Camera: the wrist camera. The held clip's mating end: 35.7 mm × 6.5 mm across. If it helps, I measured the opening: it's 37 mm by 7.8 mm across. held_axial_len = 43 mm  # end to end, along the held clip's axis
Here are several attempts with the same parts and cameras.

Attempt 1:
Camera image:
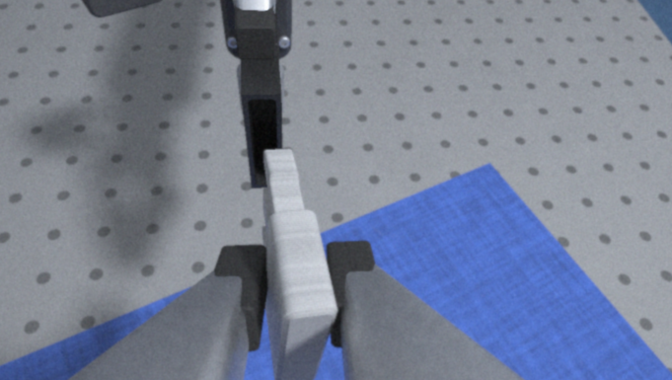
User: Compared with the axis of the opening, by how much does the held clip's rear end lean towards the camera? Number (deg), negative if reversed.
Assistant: +3

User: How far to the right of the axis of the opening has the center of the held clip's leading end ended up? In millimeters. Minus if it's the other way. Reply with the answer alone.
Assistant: +2.2

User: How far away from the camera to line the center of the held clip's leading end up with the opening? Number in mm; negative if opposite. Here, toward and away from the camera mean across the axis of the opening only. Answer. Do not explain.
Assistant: +8.6
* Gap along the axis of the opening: 25.1 mm

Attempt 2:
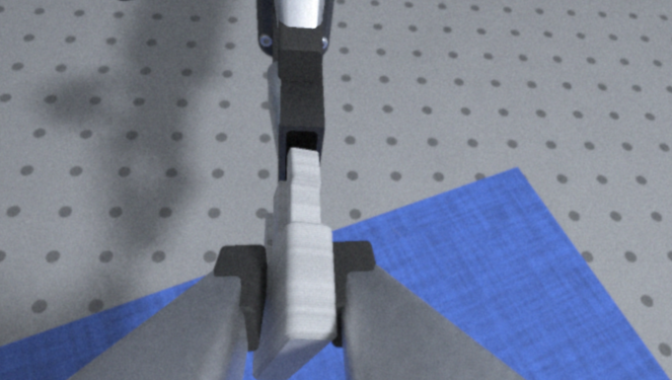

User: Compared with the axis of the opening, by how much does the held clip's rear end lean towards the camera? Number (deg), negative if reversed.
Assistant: 0

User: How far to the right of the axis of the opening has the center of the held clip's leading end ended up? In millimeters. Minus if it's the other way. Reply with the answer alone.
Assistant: -2.7

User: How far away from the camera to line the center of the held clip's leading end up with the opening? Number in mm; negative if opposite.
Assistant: +6.4
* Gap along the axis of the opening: 8.6 mm

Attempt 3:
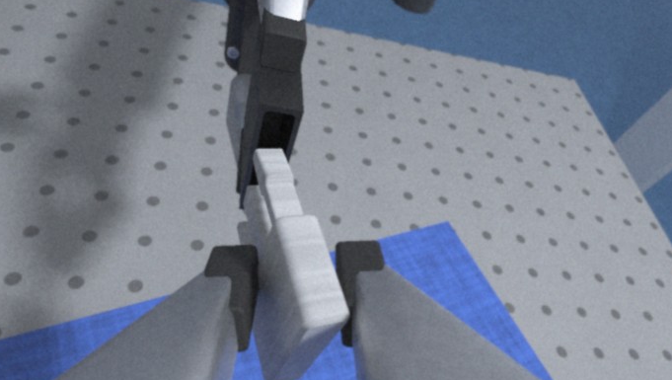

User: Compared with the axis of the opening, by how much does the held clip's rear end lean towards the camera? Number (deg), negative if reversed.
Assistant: -5

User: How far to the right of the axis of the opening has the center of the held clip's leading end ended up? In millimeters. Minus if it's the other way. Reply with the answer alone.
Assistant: -2.5

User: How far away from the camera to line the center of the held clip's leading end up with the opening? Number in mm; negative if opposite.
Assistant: +1.8
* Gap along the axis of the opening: 11.3 mm

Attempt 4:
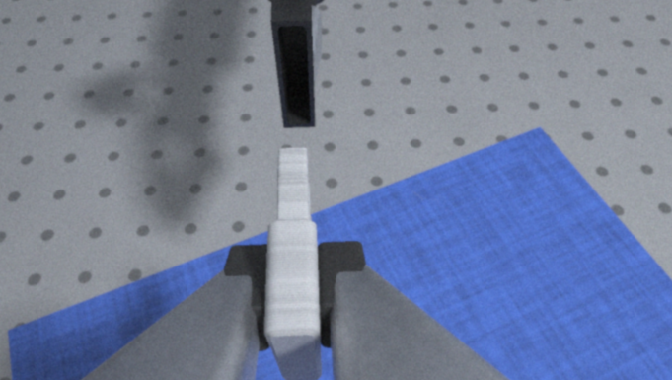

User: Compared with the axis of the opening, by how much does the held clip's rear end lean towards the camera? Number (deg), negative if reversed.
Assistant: 0

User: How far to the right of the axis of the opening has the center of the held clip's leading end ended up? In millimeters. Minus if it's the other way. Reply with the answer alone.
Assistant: 0.0

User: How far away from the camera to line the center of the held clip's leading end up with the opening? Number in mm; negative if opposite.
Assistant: 0.0
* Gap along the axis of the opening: 39.5 mm

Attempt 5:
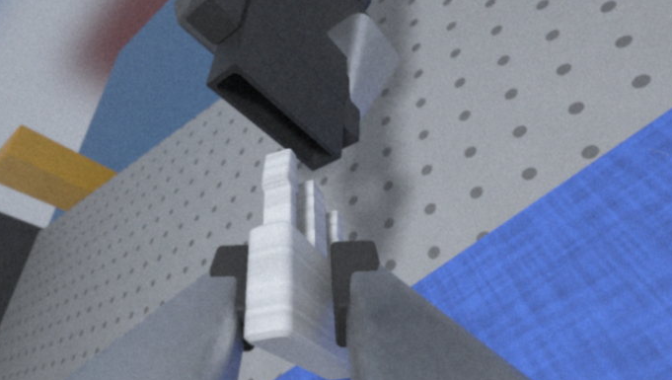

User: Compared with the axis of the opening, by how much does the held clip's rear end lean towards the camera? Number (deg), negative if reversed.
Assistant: 0

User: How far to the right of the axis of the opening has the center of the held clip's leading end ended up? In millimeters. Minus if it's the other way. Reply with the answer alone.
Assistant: +9.2

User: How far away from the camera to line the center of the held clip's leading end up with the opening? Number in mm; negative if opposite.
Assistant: -4.3
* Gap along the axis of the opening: 16.4 mm

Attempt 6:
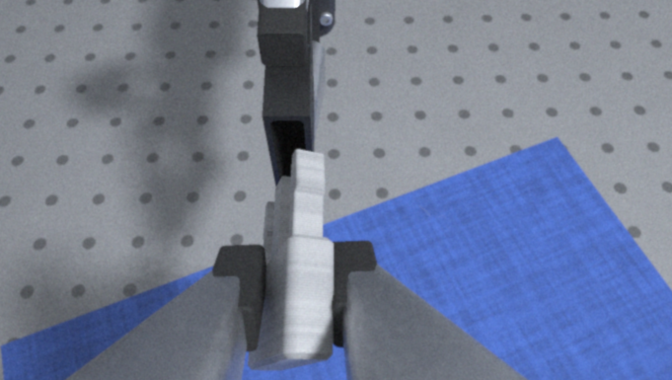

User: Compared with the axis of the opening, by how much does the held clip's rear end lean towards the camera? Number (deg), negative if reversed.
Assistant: -5

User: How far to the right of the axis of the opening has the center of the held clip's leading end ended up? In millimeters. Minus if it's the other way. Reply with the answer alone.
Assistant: -0.1

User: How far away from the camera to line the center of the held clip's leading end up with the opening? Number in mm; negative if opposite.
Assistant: +3.8
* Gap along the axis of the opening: 7.5 mm

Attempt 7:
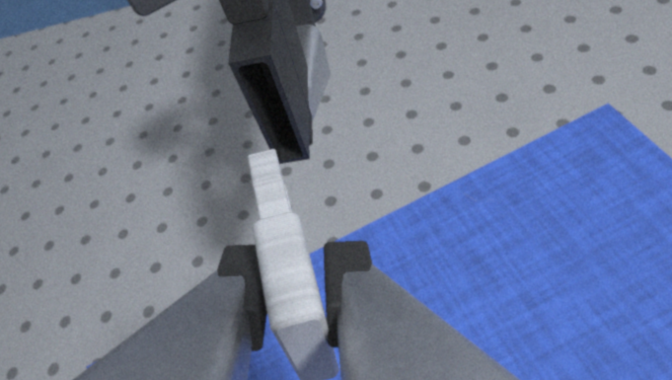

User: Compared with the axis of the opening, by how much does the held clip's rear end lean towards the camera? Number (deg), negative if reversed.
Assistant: +5

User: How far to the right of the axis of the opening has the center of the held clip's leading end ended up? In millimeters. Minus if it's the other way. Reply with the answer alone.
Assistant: +0.8

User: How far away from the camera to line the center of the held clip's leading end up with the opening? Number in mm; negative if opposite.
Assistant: -2.6
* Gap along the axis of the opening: 24.5 mm

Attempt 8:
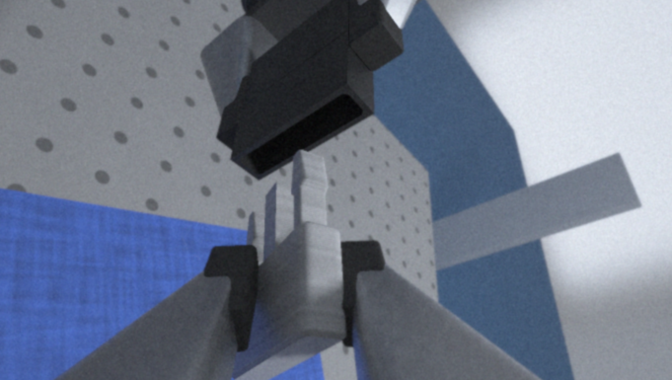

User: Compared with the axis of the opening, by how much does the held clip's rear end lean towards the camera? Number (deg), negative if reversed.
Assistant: -5

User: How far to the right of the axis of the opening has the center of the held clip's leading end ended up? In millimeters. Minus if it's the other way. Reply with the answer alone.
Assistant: -2.1

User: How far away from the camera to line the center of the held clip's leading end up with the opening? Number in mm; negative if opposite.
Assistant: -7.9
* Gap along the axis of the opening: 11.1 mm
